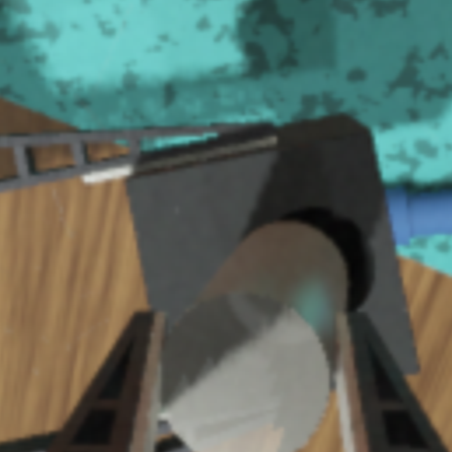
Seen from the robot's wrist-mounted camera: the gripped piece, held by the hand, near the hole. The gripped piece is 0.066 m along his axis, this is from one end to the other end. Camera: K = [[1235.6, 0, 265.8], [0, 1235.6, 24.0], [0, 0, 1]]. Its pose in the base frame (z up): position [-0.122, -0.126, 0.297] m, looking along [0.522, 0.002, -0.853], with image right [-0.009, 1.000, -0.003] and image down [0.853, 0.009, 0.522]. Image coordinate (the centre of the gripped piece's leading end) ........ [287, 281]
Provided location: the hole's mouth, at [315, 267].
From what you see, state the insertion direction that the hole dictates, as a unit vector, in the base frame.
[0.54, -0.01, -0.84]
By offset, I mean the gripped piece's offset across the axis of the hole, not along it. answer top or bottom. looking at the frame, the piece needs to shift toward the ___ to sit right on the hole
top
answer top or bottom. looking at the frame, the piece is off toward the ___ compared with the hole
bottom
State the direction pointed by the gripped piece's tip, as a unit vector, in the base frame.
[0.54, 0.10, -0.83]
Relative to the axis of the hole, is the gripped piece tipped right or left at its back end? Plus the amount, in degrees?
left, 6 deg
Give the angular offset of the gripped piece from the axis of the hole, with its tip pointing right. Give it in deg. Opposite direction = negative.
+6
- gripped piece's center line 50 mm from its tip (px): [256, 348]
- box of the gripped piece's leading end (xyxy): [233, 227, 341, 336]
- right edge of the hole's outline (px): [375, 267]
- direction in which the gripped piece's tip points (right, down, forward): [0.10, 0.03, 0.99]
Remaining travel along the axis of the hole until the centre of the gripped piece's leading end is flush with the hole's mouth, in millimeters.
Can't tell exactly from nearly end-on: about 0 to 8 mm. A side view would settle it.
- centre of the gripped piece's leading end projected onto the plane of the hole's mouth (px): [286, 277]
